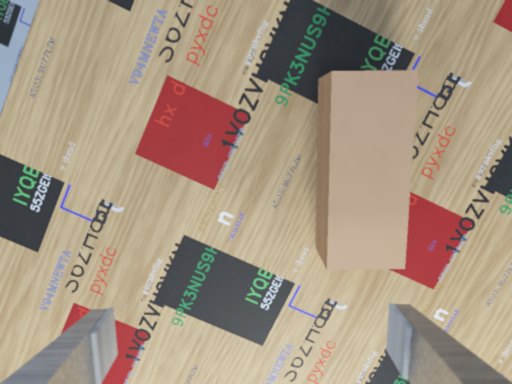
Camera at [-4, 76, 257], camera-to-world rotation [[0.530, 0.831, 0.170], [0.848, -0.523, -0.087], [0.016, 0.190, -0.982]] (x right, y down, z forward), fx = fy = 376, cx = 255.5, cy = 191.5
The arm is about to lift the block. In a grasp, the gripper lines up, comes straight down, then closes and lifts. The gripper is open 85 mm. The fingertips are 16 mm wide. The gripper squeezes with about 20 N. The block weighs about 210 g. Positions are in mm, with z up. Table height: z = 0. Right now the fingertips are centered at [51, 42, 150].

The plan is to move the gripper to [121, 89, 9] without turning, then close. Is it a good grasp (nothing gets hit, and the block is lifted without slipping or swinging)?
No.

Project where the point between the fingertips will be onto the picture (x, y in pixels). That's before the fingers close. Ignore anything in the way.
[360, 263]

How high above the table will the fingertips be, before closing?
9 mm
